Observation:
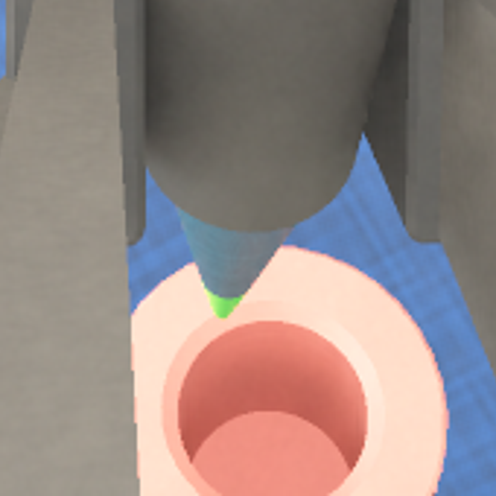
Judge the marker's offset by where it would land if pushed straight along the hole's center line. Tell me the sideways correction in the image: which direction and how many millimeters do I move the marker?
Right, 4.1 mm

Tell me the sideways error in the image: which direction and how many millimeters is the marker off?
Left, 4.1 mm

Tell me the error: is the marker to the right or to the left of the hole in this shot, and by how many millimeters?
To the left, 4.1 millimeters

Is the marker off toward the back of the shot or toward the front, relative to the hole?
Toward the back

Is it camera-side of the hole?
No.

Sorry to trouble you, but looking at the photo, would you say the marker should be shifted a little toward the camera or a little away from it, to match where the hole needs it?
toward

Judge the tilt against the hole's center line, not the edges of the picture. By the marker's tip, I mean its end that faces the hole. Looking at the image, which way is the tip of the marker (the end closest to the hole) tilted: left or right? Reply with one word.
left
